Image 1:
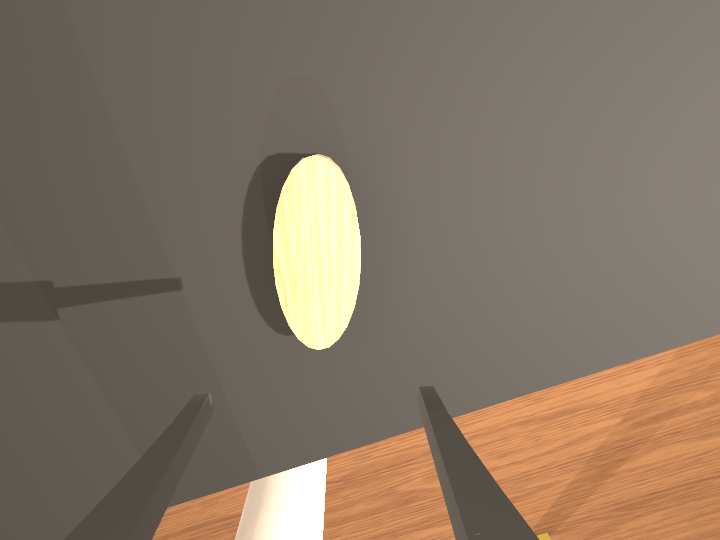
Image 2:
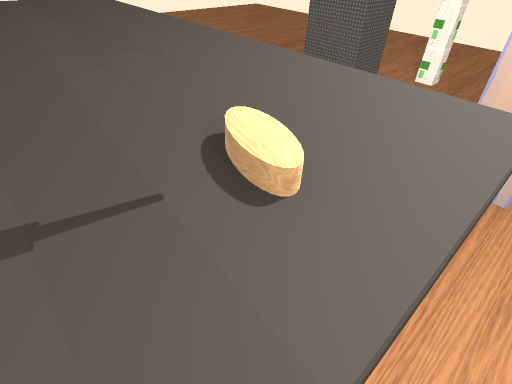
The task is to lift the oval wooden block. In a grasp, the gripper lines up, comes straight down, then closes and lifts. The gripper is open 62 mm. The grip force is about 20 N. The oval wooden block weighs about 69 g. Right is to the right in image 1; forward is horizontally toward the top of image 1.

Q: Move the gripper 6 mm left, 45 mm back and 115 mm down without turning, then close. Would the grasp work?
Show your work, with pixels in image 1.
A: Open fingertips: [273, 340] and [370, 337]
Their height above the table: 16 mm
Way in: clear.
The fingers overlap it by 10 mm from their tips.
They only catch its edge, so the first finger pushes it aside.
Answer: No

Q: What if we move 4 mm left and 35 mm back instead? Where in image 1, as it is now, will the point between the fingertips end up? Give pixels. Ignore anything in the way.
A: [308, 486]

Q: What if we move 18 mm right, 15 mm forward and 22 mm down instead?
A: [369, 318]
